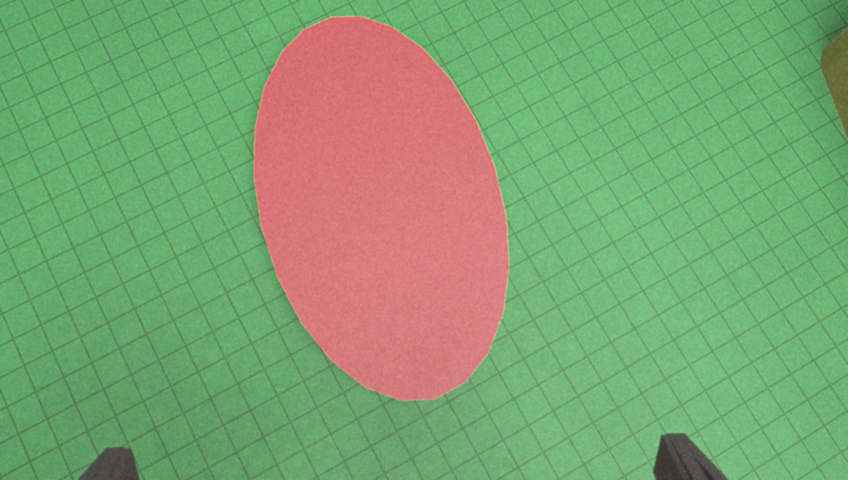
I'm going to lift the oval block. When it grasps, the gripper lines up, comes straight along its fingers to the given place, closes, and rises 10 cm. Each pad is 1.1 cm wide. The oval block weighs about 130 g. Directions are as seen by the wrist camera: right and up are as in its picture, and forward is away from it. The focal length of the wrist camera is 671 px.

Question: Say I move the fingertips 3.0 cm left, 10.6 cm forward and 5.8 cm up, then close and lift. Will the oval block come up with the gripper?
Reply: No

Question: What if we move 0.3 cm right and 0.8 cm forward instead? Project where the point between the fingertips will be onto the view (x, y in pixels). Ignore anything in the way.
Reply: (414, 447)

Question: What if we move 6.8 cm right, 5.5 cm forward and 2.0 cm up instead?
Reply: (641, 330)
